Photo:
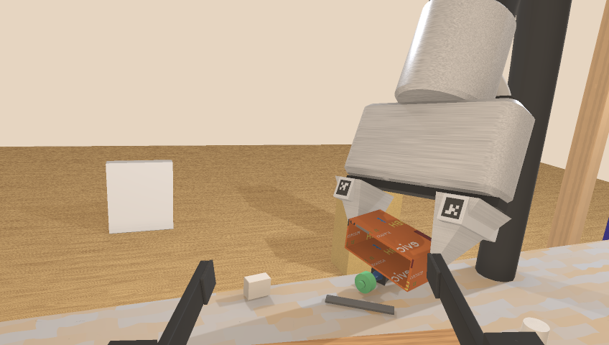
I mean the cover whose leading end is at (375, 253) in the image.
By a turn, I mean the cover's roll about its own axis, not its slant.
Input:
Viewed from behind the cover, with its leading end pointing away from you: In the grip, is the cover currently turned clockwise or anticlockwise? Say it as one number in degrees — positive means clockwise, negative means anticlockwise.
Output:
-15
